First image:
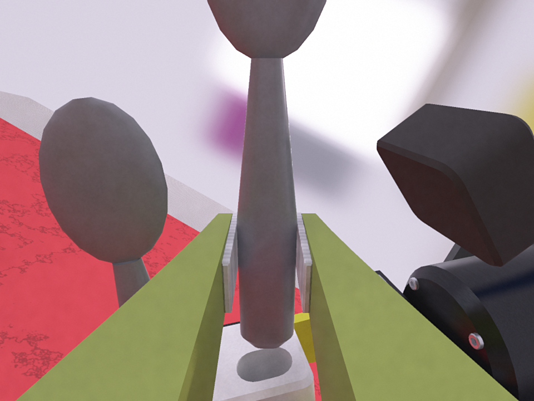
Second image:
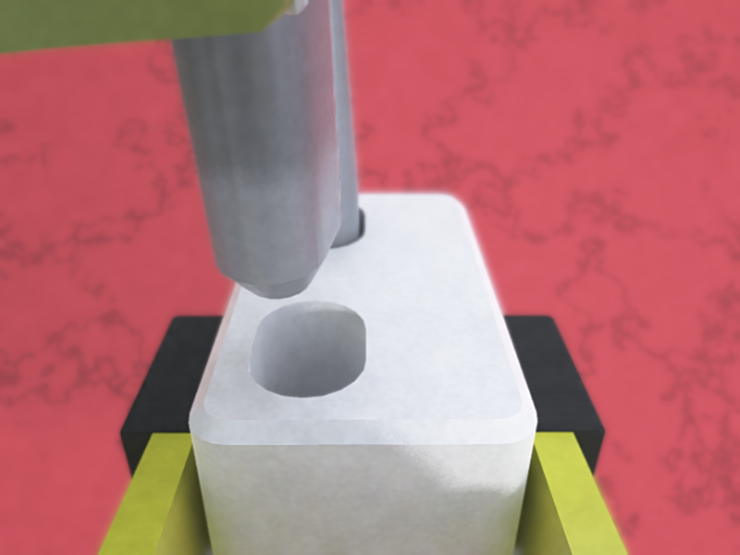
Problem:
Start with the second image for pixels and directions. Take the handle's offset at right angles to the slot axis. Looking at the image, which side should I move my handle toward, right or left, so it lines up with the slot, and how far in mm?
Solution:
Right, 2 mm
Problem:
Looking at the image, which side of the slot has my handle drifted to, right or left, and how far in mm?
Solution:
Left, 2 mm
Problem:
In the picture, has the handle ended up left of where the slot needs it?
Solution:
Yes
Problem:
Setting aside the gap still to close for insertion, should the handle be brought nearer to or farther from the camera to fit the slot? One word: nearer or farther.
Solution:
farther
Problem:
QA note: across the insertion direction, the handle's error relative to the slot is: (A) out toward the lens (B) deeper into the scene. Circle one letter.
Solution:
A
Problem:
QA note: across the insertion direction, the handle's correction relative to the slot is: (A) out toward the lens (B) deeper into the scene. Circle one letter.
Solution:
B
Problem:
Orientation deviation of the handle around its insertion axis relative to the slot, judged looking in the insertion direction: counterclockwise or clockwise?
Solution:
clockwise
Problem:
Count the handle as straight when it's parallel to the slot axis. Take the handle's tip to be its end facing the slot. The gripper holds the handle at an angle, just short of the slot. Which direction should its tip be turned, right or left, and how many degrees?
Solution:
Left, 2 degrees
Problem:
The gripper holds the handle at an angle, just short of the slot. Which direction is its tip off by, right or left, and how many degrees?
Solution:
Right, 2 degrees
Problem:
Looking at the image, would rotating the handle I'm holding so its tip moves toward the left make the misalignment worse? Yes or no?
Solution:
No
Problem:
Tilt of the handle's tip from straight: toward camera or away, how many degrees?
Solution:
Away, 5°
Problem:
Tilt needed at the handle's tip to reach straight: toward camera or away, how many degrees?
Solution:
Toward, 5°
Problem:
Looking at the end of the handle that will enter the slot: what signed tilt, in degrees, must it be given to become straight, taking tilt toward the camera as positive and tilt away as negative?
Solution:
5°
